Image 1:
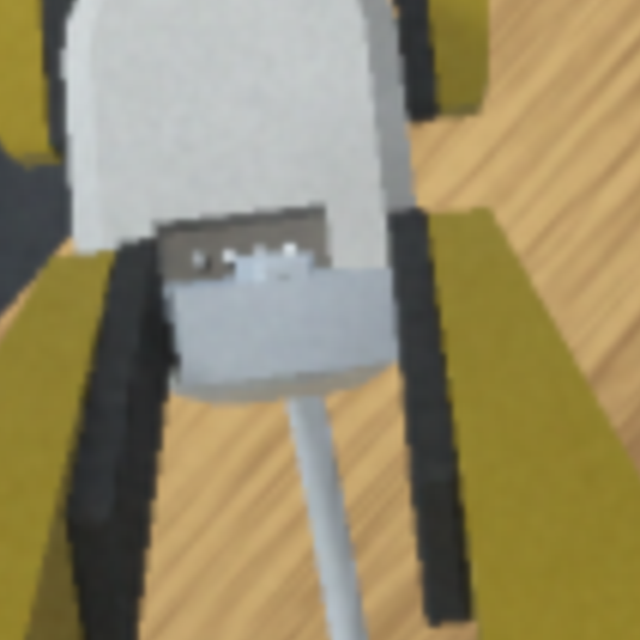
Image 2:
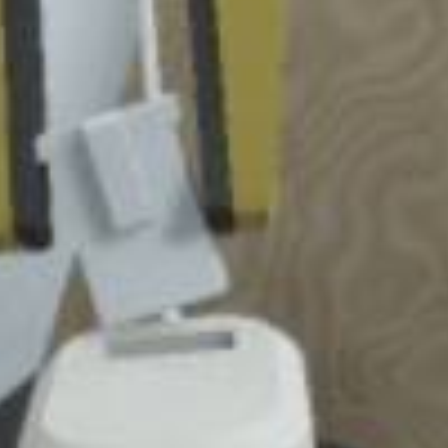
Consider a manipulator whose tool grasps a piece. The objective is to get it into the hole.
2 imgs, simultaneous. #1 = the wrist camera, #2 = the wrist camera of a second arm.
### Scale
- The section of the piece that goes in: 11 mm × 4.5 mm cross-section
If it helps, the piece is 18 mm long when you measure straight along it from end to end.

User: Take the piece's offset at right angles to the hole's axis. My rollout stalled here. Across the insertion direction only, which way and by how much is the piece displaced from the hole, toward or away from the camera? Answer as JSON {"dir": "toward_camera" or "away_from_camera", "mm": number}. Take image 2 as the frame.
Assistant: {"dir": "away_from_camera", "mm": 4.0}
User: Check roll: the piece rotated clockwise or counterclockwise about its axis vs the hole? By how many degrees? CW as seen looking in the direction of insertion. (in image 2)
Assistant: 0.0°
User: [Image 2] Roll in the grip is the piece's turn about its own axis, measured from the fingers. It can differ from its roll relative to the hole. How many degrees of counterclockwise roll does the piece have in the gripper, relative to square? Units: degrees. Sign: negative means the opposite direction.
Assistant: -0.8
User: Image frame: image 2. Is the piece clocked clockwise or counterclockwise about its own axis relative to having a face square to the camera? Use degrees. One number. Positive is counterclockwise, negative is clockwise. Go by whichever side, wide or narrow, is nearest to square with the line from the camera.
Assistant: -6.6
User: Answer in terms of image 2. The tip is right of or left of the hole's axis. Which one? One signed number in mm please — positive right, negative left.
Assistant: 0.2
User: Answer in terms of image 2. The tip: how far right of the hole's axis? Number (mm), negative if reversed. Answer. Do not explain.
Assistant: 0.2
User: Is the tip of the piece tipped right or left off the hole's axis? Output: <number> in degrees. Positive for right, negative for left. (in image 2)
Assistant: 11.8
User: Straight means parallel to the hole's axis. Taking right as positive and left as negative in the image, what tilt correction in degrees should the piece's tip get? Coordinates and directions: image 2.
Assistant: -11.8°
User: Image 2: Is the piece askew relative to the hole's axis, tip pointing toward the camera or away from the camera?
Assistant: Toward
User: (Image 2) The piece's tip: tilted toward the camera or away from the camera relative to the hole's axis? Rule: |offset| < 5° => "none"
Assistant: Toward
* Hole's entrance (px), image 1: (242, 251)
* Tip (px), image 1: (246, 313)
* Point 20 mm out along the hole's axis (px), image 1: (211, 217)
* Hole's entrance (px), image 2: (169, 344)
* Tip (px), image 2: (167, 307)
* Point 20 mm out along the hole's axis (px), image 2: (145, 116)
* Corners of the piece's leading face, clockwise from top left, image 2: (109, 319), (227, 283), (226, 293), (104, 331)
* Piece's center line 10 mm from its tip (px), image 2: (132, 198)
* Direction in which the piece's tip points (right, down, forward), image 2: [0.30, 0.95, 0.11]
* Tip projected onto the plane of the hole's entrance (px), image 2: (169, 328)
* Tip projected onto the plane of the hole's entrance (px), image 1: (248, 315)
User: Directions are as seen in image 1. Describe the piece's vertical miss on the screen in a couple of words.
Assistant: Too far down
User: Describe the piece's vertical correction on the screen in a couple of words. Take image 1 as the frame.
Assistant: Move it up
